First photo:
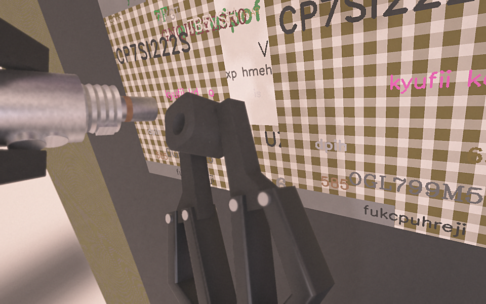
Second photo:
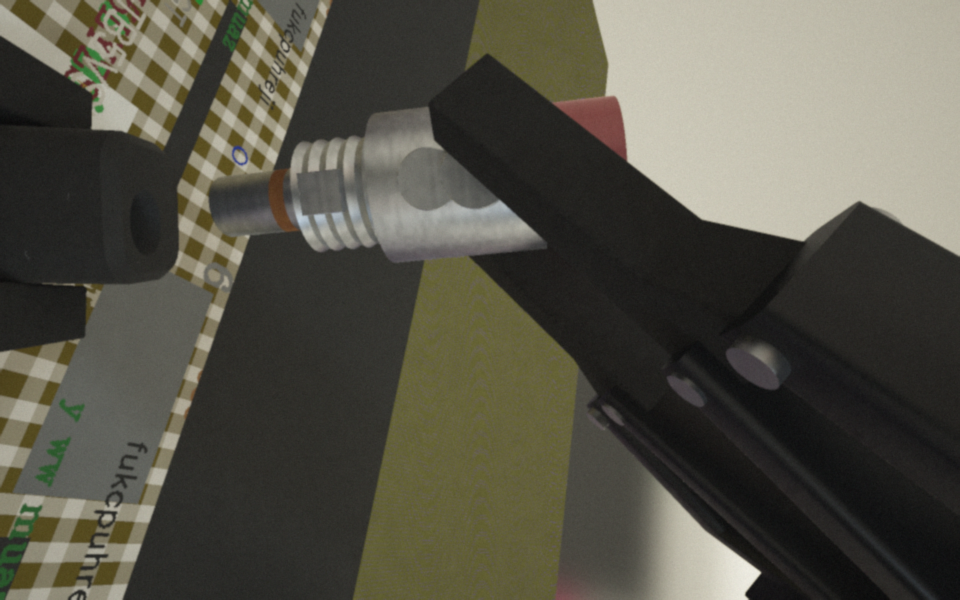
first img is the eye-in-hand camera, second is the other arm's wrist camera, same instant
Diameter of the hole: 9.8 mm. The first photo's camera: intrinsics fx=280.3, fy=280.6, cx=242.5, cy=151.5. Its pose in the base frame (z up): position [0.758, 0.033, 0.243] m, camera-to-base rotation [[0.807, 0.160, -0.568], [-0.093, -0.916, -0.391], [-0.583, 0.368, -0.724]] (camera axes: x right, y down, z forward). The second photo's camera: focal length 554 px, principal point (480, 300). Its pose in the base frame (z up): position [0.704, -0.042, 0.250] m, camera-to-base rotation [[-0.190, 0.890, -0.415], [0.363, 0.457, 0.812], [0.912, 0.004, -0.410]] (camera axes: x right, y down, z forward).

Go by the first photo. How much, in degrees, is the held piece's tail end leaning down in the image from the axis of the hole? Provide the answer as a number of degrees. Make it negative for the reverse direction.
14
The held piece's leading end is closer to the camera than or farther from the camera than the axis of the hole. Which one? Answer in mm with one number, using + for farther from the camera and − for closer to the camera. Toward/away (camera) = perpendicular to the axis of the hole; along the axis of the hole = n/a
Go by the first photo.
5.6
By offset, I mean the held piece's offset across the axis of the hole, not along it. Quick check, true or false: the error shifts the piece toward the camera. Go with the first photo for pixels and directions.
False
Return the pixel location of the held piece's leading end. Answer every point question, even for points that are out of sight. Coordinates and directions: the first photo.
(153, 109)
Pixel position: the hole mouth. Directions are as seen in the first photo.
(178, 123)
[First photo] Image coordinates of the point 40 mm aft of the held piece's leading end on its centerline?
(28, 108)
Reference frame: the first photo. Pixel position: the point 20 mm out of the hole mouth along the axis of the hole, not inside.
(129, 111)
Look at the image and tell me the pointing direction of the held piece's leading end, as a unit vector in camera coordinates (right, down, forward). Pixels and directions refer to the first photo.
[0.75, -0.10, 0.65]
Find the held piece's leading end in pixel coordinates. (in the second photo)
(225, 207)
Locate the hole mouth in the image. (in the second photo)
(146, 223)
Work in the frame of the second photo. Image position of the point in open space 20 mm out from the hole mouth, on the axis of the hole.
(286, 226)
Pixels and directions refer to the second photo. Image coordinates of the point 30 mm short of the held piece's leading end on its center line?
(408, 187)
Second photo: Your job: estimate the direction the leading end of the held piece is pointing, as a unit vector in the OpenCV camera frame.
[-0.99, 0.08, 0.10]
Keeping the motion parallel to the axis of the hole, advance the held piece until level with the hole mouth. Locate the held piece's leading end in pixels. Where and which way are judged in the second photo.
(162, 205)
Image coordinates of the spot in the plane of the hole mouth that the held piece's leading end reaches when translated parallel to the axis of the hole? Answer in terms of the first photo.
(174, 114)
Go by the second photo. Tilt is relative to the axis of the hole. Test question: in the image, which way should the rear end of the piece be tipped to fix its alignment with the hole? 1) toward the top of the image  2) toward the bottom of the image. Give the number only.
2
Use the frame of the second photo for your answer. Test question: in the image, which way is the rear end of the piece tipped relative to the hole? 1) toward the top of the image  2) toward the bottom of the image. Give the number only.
1
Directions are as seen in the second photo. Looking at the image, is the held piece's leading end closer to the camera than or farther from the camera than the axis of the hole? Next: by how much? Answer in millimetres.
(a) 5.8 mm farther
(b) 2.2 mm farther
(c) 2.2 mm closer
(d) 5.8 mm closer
a
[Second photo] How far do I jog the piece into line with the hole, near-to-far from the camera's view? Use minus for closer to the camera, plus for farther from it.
-5.8 mm
